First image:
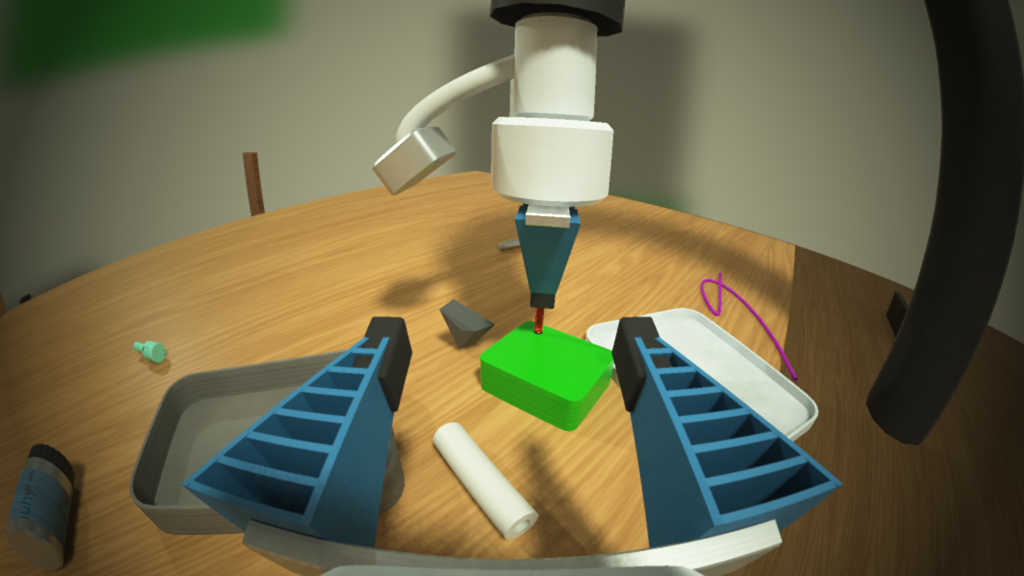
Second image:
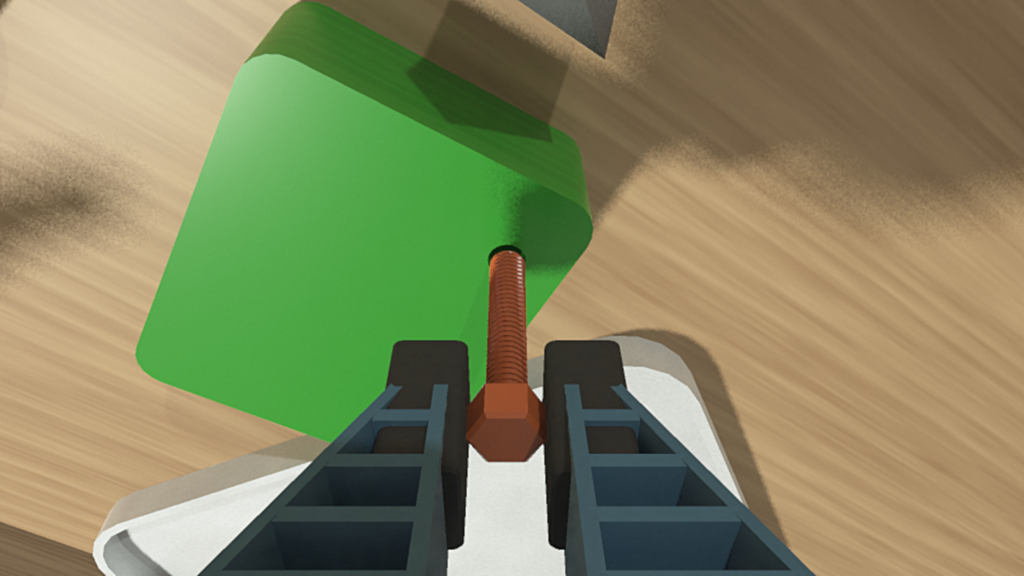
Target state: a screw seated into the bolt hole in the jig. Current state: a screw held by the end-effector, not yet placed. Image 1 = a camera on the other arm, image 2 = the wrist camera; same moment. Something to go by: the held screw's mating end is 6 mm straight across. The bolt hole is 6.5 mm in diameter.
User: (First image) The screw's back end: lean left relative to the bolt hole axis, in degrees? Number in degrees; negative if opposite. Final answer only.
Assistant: 0
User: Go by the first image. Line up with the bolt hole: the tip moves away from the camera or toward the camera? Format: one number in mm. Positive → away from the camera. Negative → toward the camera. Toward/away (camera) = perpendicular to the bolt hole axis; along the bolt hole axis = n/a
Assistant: -0.1
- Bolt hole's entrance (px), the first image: (538, 331)
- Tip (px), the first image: (538, 330)
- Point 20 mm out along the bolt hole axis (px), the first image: (540, 307)
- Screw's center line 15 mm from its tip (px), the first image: (539, 312)
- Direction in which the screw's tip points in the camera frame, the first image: [-0.03, 0.90, 0.44]
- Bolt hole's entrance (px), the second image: (506, 260)
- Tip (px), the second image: (507, 264)
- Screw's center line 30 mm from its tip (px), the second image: (506, 391)
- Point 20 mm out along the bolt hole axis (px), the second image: (506, 337)
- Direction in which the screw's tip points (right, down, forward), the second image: [0.01, -0.59, 0.81]
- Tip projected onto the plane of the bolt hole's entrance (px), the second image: (507, 260)
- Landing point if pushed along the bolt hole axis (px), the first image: (538, 331)
